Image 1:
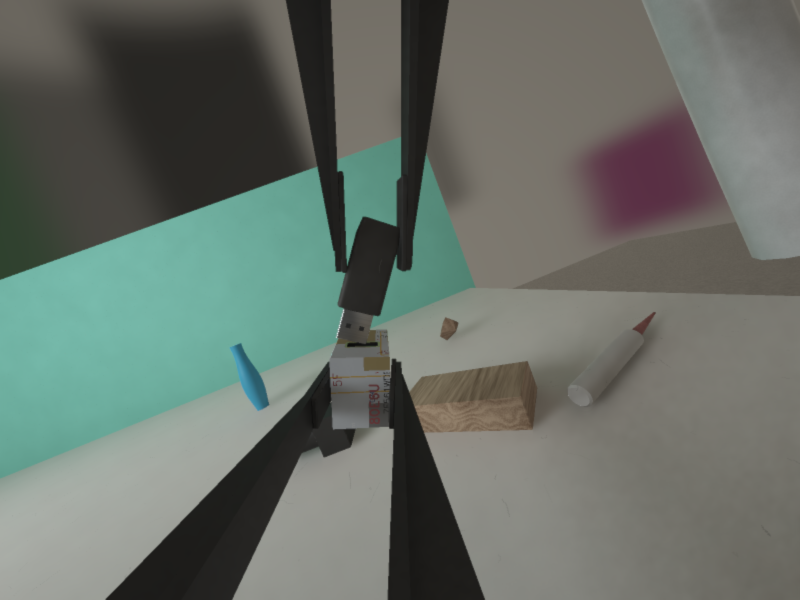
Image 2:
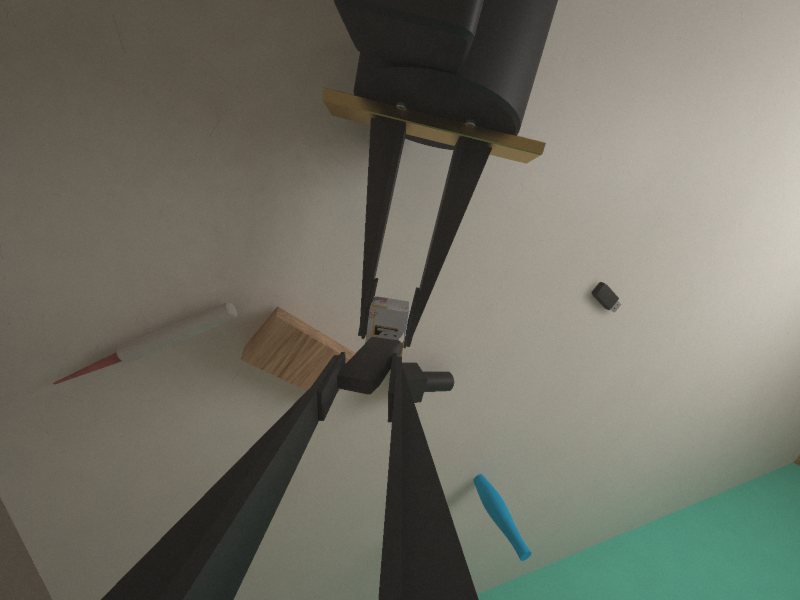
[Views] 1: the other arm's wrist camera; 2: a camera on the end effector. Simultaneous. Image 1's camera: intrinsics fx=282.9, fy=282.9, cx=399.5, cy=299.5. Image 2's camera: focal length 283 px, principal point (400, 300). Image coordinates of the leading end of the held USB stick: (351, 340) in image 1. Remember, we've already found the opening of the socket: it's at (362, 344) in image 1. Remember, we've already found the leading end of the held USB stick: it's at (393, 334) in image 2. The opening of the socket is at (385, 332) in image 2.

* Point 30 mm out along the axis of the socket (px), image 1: (360, 270)
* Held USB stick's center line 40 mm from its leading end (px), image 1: (376, 243)
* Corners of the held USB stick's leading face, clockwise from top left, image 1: (336, 335), (364, 341), (366, 344), (336, 338)
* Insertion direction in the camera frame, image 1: [0.00, 0.98, 0.20]
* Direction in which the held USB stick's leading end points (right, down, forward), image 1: [-0.25, 0.97, 0.02]
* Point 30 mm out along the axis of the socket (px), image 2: (381, 353)
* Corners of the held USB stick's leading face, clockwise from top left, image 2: (383, 329), (404, 332), (404, 340), (383, 337)
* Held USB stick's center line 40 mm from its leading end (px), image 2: (362, 373)
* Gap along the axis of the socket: 2.0 mm
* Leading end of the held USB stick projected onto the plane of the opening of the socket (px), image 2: (393, 333)
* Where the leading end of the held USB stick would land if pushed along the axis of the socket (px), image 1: (351, 344)

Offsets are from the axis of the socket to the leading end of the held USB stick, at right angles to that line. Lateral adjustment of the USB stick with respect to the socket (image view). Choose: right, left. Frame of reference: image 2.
Left

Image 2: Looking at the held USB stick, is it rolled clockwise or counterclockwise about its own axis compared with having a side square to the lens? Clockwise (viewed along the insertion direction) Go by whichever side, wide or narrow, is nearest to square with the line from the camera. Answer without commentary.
Counterclockwise

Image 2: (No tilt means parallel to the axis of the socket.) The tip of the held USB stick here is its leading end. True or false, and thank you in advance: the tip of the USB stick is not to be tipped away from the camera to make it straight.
False

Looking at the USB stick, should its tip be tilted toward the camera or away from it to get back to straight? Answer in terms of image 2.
away

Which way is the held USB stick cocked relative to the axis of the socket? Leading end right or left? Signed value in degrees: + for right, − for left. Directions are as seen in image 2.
+15.2

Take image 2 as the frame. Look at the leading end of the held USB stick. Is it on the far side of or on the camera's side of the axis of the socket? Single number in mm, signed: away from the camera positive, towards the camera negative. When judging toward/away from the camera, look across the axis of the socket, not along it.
0.0

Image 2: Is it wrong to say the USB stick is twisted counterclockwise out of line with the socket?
No

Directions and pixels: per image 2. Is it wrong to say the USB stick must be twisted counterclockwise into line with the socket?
Yes
